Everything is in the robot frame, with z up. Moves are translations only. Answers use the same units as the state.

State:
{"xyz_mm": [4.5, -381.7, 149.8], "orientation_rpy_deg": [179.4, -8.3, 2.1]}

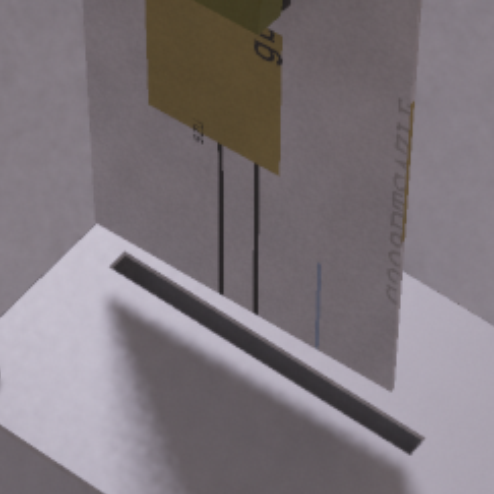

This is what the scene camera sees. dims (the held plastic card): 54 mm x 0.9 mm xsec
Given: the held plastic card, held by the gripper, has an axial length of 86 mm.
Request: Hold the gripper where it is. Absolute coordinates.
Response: [4.5, -381.7, 149.8]
